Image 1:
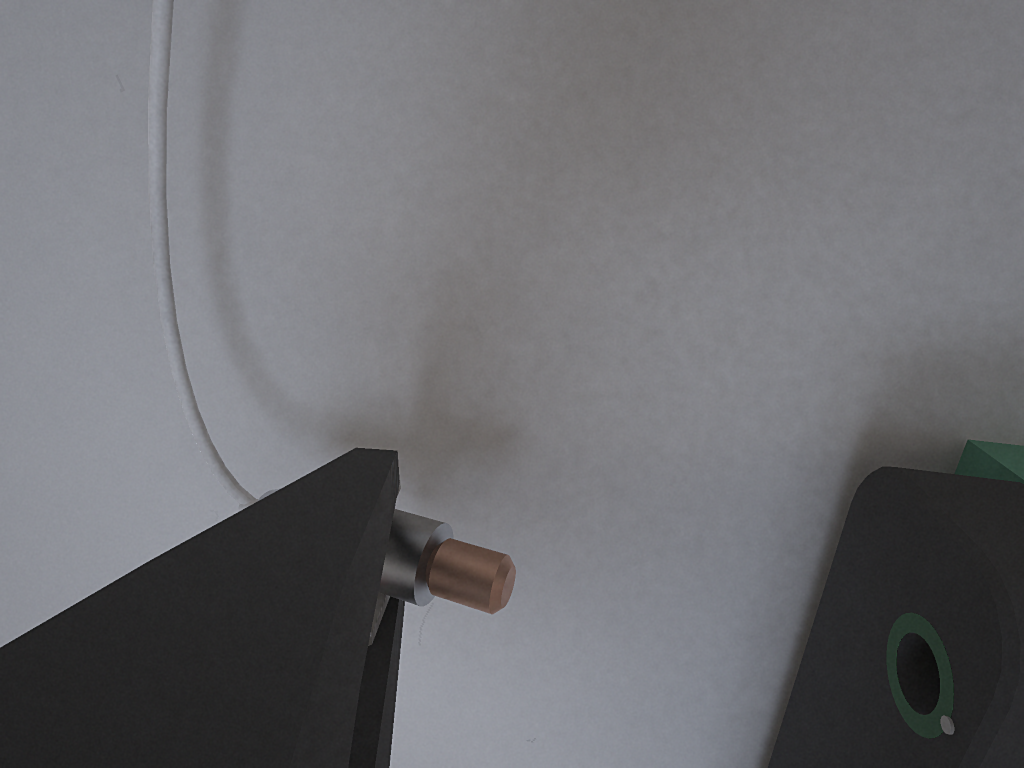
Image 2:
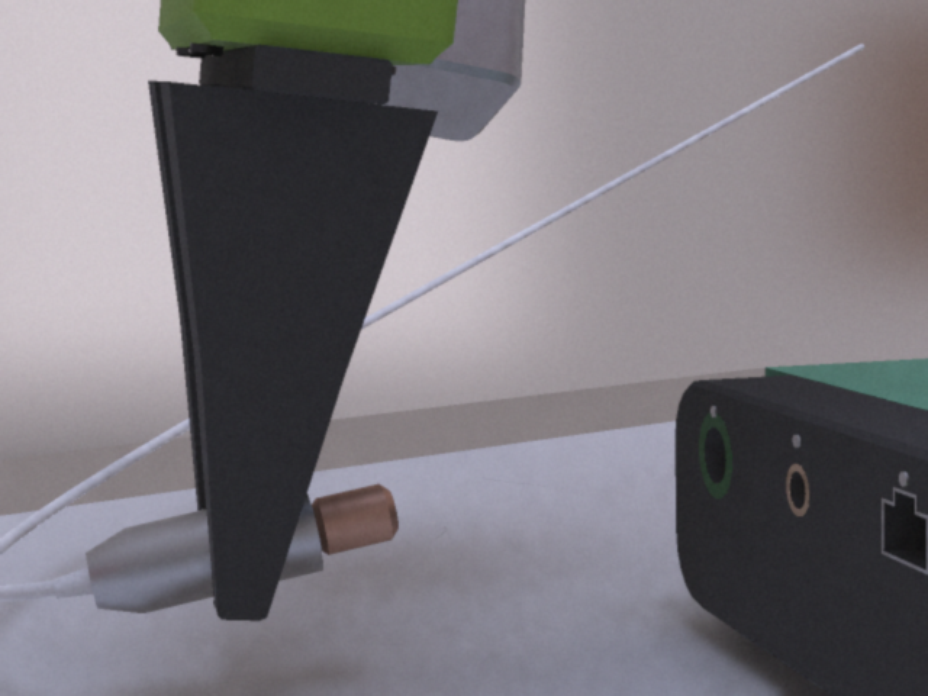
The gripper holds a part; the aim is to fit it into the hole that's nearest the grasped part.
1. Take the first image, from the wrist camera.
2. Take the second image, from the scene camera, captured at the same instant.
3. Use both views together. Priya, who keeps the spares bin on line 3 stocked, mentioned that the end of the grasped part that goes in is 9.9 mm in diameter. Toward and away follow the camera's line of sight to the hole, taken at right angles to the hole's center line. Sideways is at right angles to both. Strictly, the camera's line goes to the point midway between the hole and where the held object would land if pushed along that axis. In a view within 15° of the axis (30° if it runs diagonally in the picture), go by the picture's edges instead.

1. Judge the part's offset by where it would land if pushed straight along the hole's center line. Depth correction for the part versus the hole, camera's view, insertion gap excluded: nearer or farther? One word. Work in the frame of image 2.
farther
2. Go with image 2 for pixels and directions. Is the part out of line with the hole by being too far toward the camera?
Yes
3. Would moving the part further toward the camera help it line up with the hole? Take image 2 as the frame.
No
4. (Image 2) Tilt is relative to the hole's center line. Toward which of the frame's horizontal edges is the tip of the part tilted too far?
Toward the top edge
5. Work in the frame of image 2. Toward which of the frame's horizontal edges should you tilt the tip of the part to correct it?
Toward the bottom edge
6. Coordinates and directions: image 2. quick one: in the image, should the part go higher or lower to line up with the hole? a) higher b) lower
a
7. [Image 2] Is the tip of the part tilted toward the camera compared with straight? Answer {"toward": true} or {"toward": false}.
{"toward": true}
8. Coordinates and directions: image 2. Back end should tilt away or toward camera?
toward
